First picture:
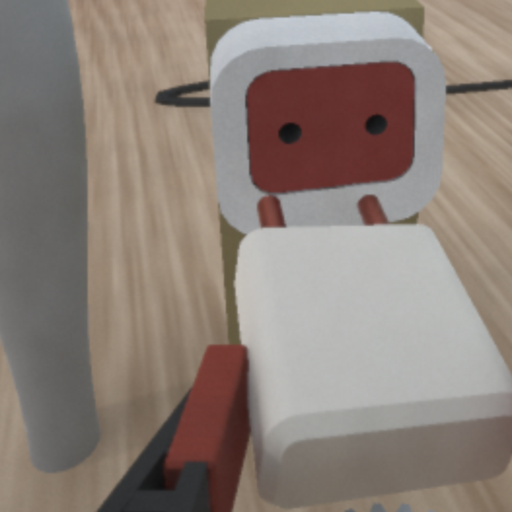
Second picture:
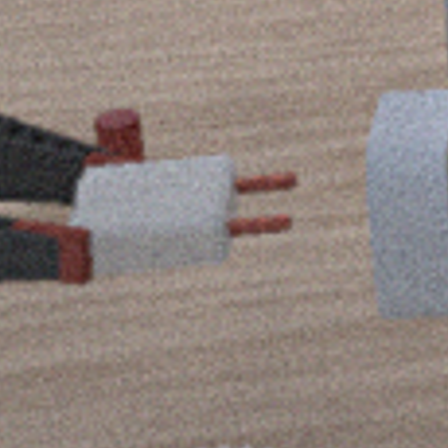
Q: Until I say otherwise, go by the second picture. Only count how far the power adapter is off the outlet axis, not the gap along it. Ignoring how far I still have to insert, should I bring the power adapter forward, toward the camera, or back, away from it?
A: I should bring it forward.
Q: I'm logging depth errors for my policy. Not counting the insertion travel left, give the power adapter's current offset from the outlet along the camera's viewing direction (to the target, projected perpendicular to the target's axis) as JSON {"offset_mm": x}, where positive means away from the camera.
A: {"offset_mm": 8}
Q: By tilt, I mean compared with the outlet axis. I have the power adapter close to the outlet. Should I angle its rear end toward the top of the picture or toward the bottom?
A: Top
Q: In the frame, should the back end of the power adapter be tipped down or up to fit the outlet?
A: up
